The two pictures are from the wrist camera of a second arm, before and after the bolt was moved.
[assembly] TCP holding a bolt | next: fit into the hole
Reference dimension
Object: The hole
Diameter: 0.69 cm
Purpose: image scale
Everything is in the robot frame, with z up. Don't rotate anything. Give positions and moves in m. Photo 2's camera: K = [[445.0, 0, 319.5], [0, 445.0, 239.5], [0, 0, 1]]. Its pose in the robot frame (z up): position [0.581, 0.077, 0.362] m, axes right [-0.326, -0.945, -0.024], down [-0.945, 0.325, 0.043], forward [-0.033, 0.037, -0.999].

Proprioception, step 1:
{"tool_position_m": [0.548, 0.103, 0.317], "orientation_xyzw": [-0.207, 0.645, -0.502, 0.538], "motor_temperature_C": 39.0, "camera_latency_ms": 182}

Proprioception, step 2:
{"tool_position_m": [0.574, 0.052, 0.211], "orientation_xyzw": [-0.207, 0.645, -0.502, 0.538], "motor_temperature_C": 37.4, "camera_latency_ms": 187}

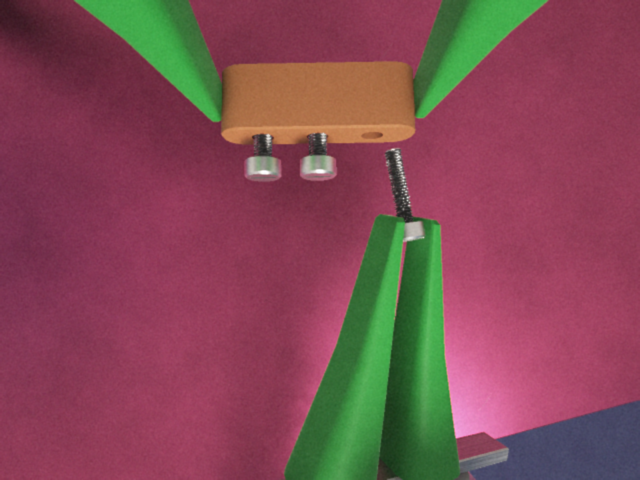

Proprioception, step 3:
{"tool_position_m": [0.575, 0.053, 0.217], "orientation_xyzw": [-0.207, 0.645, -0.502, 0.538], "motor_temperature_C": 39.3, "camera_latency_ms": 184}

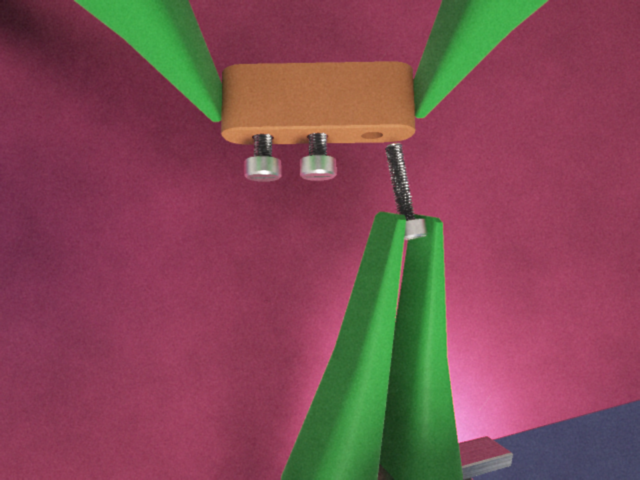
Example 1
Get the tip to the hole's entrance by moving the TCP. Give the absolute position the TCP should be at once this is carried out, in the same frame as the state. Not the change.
[0.580, 0.059, 0.223]

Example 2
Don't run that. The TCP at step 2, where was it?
[0.574, 0.052, 0.211]
